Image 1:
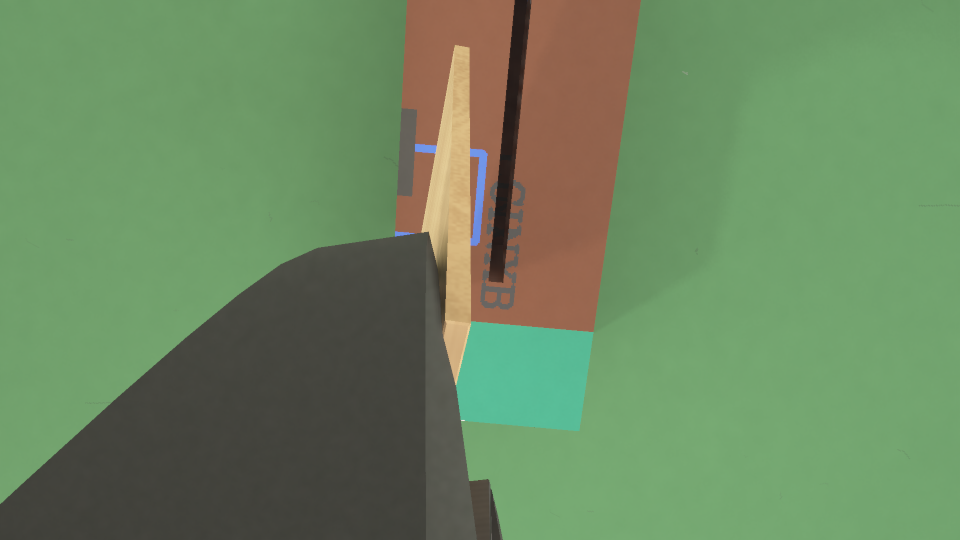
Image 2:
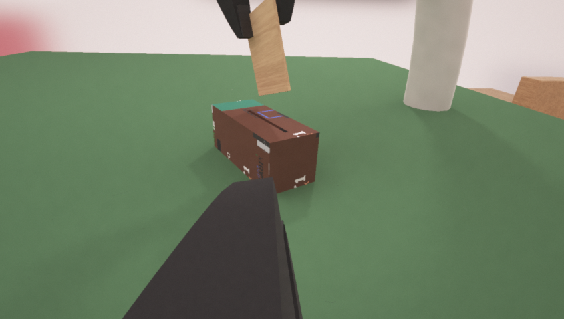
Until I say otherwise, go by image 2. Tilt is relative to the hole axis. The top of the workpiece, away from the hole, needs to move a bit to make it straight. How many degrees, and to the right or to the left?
11.9° to the right

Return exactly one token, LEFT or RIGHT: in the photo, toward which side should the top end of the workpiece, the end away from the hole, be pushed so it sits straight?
RIGHT

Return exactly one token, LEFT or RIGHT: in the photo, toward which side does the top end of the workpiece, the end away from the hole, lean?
LEFT

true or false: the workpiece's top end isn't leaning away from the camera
false

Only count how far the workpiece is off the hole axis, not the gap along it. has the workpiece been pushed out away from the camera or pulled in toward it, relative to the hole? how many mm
pushed out away from the camera, 17.4 mm

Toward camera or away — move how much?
17.4 mm toward the camera.

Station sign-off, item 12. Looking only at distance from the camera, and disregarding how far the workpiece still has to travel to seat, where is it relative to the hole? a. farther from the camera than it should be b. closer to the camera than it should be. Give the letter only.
a

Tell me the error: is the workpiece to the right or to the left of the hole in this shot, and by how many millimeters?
To the right, 6.1 millimeters
